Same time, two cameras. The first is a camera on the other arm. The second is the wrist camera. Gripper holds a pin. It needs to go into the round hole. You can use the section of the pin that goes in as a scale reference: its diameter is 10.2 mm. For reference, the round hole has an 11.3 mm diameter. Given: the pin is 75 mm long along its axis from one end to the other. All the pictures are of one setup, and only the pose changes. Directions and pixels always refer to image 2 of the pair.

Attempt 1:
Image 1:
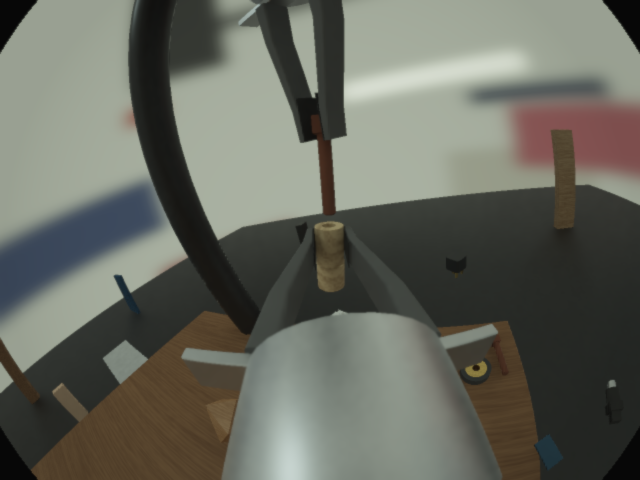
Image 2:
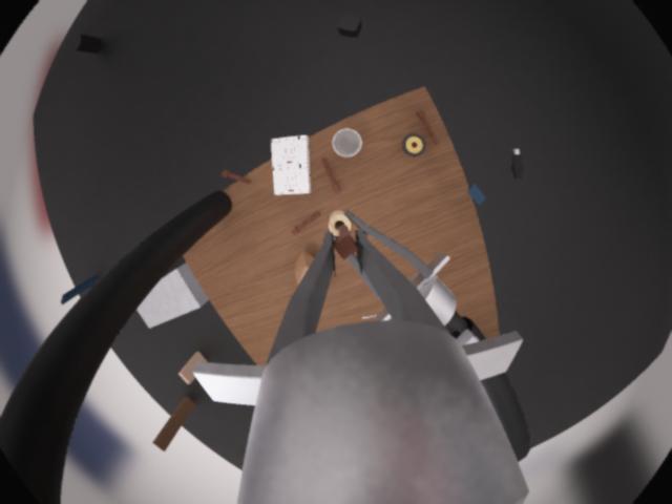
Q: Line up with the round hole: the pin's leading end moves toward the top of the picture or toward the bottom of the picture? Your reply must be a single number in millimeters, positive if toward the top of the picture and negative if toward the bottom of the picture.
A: +3
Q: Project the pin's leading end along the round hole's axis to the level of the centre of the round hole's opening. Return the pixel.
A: (343, 227)
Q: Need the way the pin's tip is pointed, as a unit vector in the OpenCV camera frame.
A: [0.01, -0.26, 0.96]
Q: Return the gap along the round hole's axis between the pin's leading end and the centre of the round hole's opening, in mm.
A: 10

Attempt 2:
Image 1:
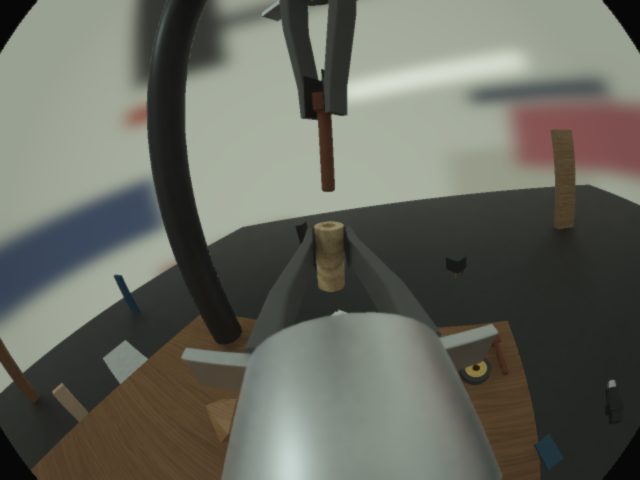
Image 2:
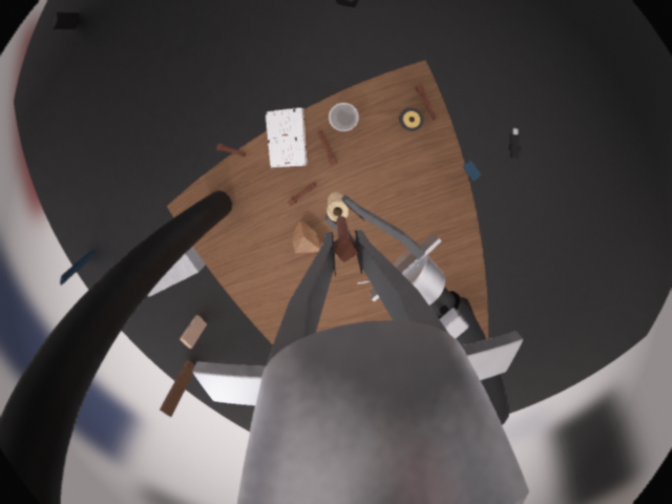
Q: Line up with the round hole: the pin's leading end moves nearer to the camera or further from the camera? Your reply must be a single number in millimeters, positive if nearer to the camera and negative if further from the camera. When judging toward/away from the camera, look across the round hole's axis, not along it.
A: +2
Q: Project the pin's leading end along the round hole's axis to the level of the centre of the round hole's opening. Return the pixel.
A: (340, 212)
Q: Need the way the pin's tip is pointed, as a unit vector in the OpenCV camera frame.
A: [-0.03, -0.42, 0.91]
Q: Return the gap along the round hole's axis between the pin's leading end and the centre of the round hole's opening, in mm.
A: 28

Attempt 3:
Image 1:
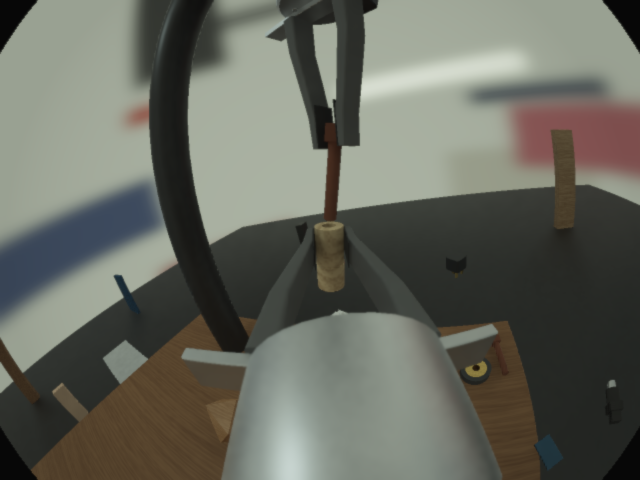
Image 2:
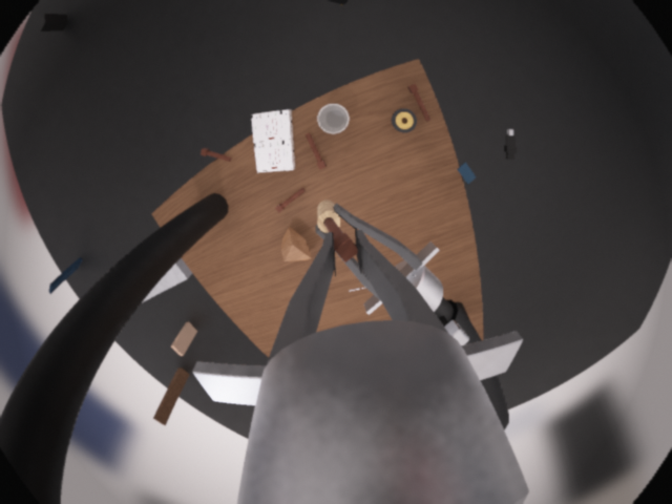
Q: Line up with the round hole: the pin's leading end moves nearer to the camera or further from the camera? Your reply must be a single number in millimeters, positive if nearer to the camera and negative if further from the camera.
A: -1
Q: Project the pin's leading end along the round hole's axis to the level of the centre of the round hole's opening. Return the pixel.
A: (328, 221)
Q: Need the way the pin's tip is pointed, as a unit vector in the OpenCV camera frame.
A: [-0.20, -0.39, 0.90]
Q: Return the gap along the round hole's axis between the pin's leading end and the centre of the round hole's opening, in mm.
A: 4

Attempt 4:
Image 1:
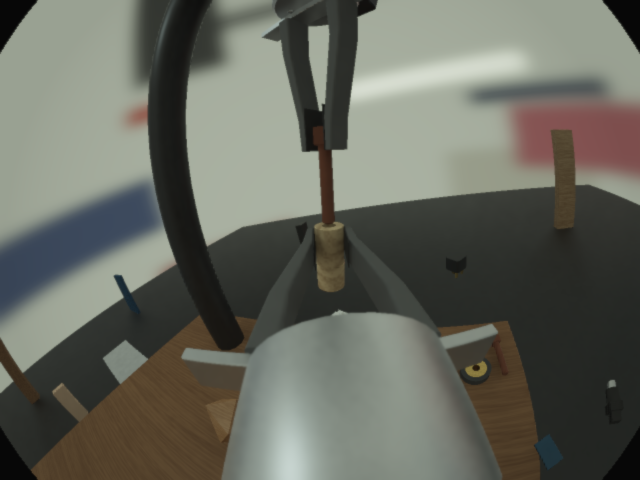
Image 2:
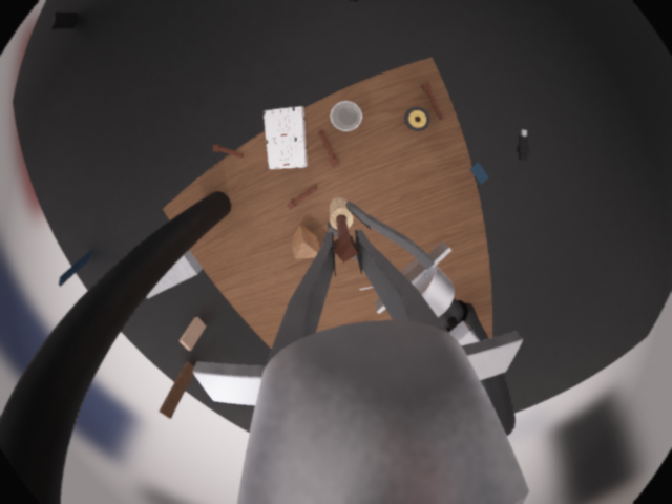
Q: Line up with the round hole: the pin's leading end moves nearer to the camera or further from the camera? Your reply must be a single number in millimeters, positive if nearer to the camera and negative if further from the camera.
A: 0
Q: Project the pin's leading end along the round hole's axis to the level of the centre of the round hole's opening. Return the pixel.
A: (341, 219)
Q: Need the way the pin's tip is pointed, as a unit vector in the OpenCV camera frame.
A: [-0.03, -0.42, 0.91]
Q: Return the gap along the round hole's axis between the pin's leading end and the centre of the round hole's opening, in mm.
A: 2

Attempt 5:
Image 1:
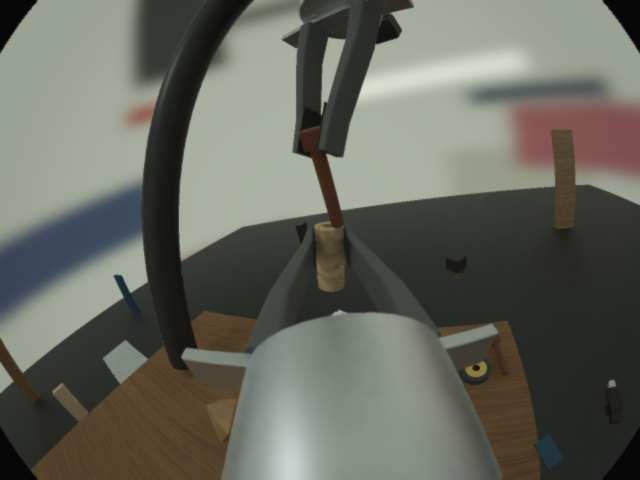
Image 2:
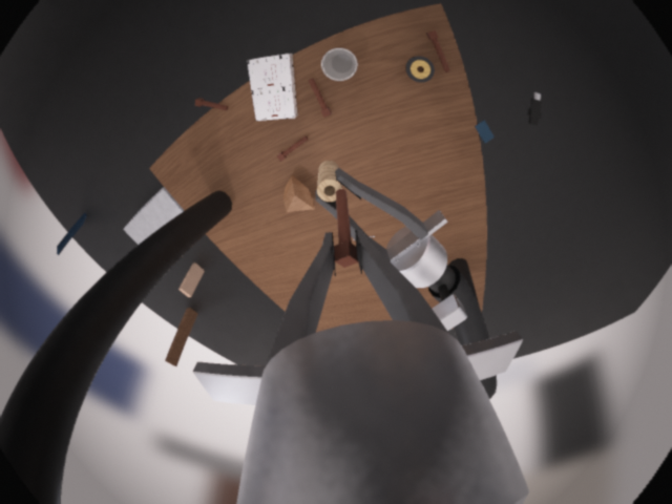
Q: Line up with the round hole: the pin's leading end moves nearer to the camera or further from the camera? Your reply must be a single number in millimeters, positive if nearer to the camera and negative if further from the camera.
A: +1
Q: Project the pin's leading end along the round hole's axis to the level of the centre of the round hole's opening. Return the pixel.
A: (340, 191)
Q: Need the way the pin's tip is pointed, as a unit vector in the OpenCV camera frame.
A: [-0.04, -0.85, 0.53]
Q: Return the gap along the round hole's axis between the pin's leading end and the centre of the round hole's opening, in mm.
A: 2

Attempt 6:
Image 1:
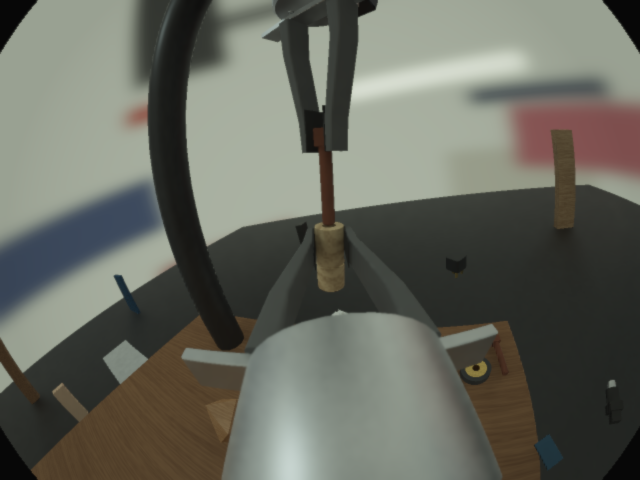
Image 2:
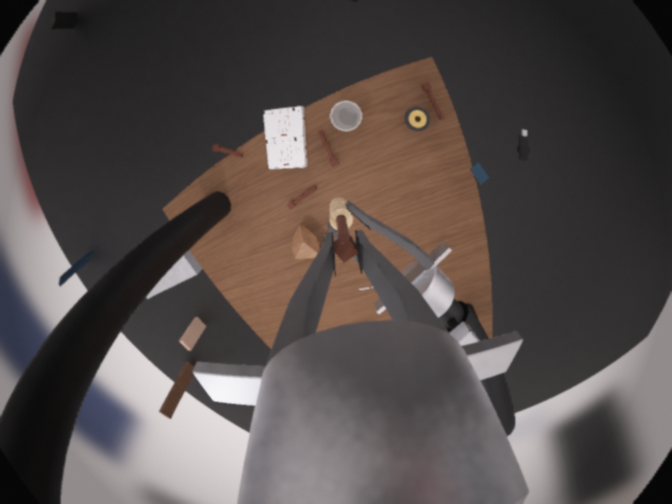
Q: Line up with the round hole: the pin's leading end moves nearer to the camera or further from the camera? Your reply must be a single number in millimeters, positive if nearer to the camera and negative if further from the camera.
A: 0
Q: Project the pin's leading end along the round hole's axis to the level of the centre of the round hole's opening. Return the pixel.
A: (341, 220)
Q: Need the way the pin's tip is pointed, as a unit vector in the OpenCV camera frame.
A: [-0.03, -0.42, 0.91]
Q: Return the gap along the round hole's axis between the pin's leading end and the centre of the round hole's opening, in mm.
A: 1
